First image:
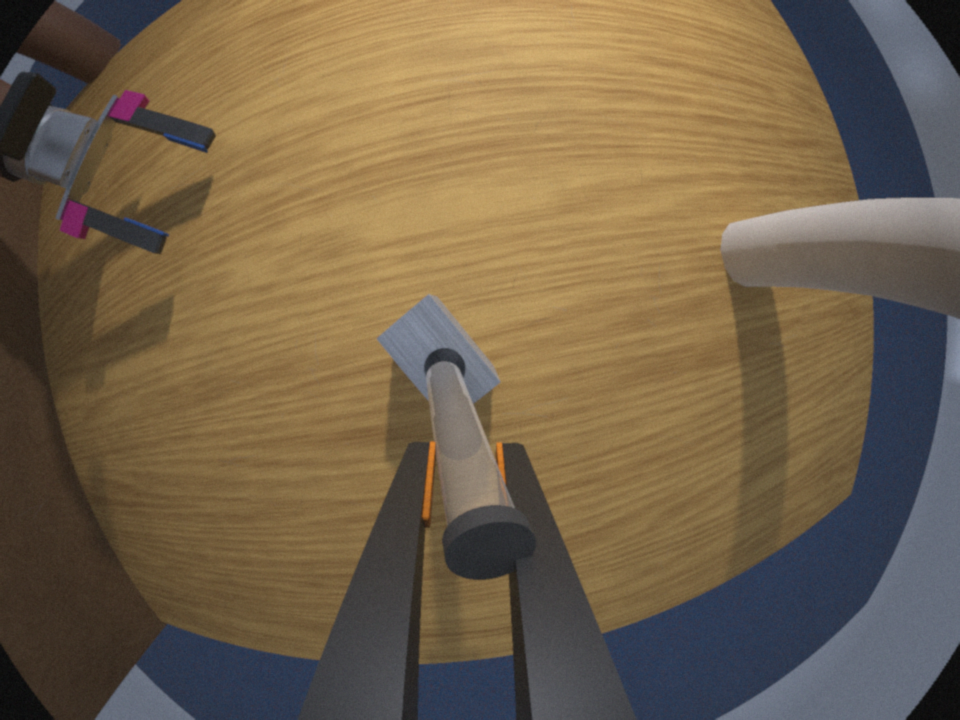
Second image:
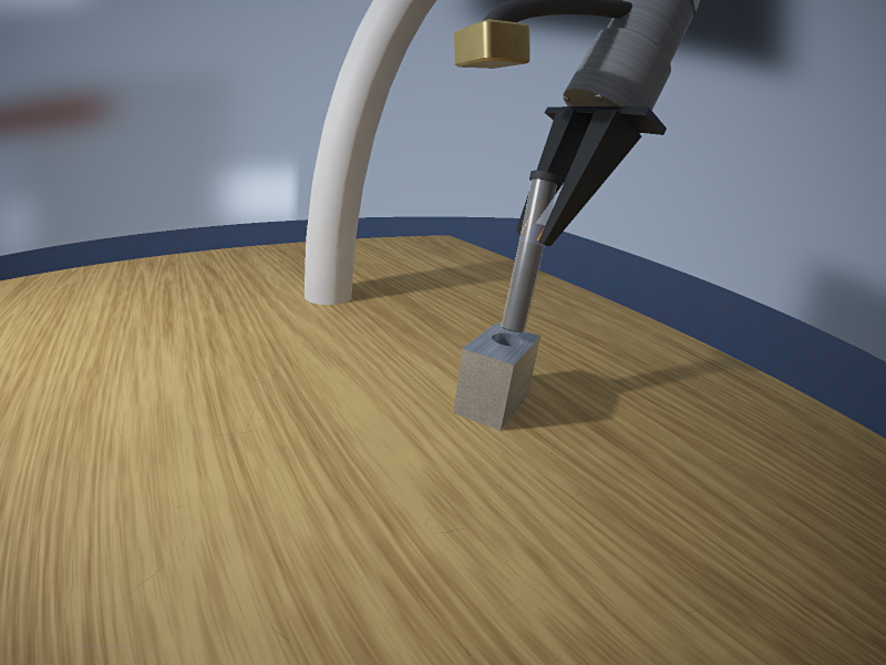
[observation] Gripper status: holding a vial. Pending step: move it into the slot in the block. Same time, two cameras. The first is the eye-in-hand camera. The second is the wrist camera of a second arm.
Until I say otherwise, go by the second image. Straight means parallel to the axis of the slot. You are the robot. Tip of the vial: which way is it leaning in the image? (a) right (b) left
b
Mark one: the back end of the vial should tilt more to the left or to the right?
left
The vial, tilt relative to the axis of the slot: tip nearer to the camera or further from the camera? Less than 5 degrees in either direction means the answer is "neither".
Nearer
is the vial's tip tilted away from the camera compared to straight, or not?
no
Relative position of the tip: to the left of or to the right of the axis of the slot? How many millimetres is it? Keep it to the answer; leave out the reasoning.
Right, 3 mm
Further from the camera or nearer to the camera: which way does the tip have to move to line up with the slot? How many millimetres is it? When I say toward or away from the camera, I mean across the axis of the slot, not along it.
Nearer, 2 mm
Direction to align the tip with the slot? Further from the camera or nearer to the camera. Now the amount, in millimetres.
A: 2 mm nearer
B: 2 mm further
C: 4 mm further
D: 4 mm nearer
A
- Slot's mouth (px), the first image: (444, 368)
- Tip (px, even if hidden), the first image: (443, 377)
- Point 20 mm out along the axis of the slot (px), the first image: (441, 377)
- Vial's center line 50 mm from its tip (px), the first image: (457, 431)
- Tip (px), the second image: (512, 329)
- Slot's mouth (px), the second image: (507, 339)
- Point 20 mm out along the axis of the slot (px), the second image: (512, 310)
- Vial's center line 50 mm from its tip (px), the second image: (529, 254)
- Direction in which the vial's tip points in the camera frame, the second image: [-0.20, 0.96, 0.19]
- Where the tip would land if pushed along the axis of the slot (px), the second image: (511, 339)
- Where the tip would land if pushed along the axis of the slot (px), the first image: (444, 374)
